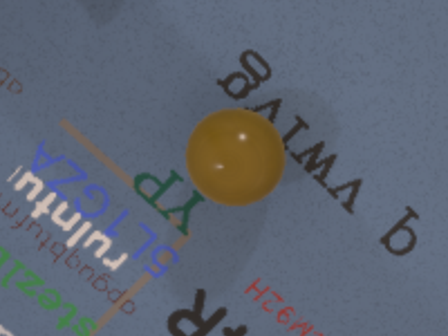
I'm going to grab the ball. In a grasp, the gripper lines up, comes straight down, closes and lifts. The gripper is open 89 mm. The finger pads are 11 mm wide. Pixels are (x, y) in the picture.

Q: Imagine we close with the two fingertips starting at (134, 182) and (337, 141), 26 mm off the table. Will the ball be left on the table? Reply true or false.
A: false
